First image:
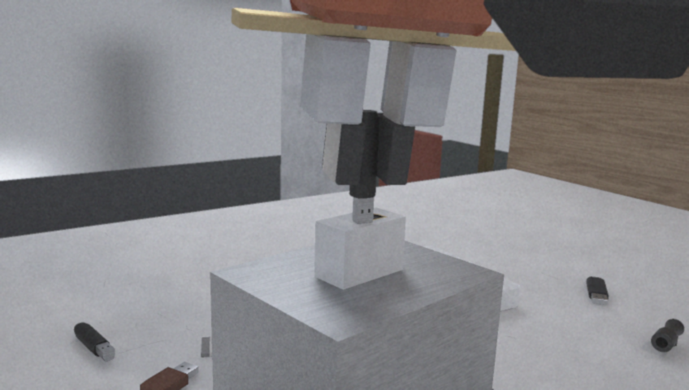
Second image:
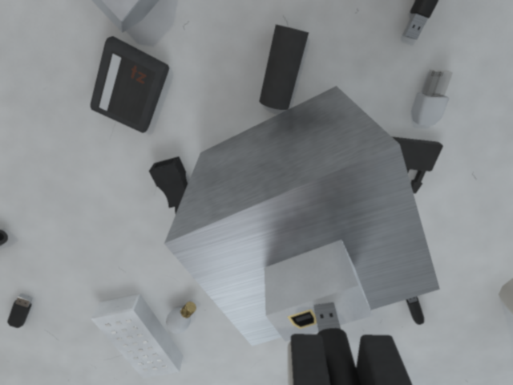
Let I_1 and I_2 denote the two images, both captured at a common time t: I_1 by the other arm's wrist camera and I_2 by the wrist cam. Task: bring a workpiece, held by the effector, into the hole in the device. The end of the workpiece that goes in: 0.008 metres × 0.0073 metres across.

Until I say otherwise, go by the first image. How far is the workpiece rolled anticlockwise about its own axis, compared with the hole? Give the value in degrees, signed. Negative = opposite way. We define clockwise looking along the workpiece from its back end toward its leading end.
-15.5
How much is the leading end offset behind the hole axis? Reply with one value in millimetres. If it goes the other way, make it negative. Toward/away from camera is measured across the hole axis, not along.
-9
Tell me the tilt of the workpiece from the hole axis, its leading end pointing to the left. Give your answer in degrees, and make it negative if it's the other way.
0.0
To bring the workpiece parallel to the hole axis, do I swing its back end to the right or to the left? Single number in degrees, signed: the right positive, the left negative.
0.0
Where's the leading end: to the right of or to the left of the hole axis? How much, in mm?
5 mm left
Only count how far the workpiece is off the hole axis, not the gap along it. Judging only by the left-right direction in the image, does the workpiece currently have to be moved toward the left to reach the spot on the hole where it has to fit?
No
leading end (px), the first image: [361, 221]
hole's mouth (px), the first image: [372, 216]
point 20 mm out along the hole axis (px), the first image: [374, 174]
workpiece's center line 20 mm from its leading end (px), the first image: [363, 178]
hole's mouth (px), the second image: [303, 319]
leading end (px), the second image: [324, 309]
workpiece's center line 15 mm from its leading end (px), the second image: [332, 344]
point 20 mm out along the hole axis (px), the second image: [311, 369]
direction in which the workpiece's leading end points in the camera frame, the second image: [0.00, -0.51, 0.86]
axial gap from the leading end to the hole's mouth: 0 mm
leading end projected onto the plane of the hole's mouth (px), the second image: [324, 308]
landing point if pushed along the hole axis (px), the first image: [361, 221]
